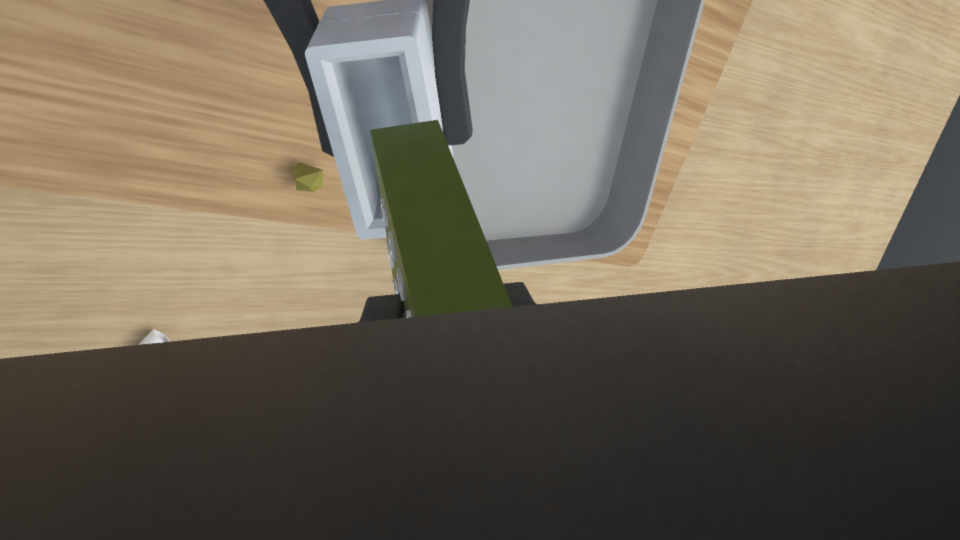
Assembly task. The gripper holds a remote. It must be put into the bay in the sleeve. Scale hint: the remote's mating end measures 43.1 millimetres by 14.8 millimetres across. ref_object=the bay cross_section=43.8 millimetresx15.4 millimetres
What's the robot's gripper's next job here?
Tilt the remote's tail end 14° left and 5° farther from the camera, pivoting on its tip. Twist it 5° counterclockwise, as seen from its tail end. Move the remote 10 mm left and 5 mm closer to the camera. Then slide it straight in.
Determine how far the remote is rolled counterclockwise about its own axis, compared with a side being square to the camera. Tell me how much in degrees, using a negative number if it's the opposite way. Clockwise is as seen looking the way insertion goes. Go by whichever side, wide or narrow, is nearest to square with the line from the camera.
-8
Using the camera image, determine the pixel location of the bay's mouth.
x=384, y=147
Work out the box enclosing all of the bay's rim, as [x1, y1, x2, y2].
[330, 59, 430, 223]
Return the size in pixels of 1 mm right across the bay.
4.2
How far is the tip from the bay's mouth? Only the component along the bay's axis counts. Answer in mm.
13 mm
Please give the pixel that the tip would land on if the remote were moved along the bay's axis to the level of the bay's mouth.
x=419, y=174
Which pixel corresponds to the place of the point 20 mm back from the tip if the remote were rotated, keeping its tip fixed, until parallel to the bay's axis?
x=404, y=260
